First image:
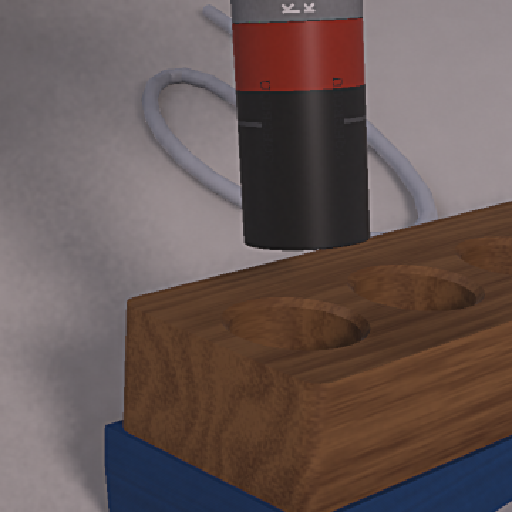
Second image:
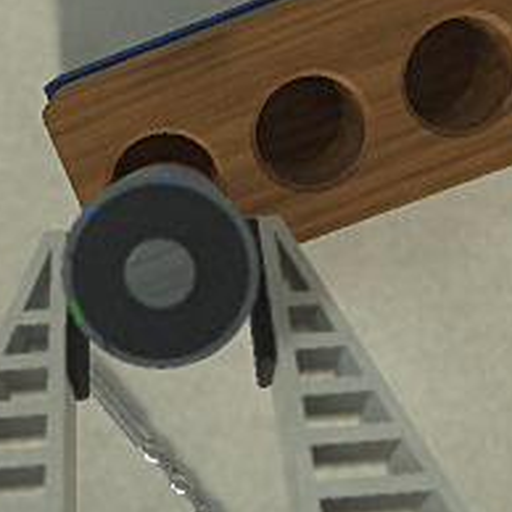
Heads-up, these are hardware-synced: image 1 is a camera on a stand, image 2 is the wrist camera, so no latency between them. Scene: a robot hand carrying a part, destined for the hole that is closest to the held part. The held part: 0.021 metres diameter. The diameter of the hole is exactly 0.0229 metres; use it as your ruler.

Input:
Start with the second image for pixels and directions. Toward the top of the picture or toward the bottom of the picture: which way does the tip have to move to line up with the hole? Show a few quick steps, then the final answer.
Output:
Tip at (168, 215), hole at (165, 188)
Gap along the axis ≈ 14.9 mm
Pushed straight in, it lands at (166, 196)
Its miss has a component of 7.6 px toward the bottom of the picture
Scale that way ≈ 4.67 px/mm
Offset = 7.6 / 4.67 = 1.6 mm
Answer: Up

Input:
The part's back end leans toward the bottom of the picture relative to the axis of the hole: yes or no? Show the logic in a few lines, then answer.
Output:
Tip at (168, 215)
50 mm back along its center line: (163, 248)
If it were straight, that would be at (178, 318)
The difference has a component of 67.3 px toward the top of the picture
At about 7.16 px/mm, that's 67.3 / 7.16 = 9.4 mm
Its back end leans asin(9.4 / 50) = 11° that way, so its tip points toward the bottom of the picture
Answer: No

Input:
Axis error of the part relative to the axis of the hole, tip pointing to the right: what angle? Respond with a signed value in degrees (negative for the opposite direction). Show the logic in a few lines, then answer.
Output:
Tip at (168, 215)
50 mm back along its center line: (163, 248)
If it were straight, that would be at (178, 318)
The difference has a component of 14.7 px to the left
At about 7.64 px/mm, that's 14.7 / 7.64 = 1.9 mm
Its back end leans asin(1.9 / 50) = 2° that way, so its tip points to the right
Answer: 2
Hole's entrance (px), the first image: (295, 322)
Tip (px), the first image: (307, 241)
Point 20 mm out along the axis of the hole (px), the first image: (304, 209)
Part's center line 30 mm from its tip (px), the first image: (298, 56)
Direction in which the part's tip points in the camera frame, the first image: [0.04, 0.96, 0.27]
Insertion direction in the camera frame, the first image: [-0.08, 0.91, 0.41]
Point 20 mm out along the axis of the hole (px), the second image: (168, 214)
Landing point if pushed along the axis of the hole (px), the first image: (300, 325)
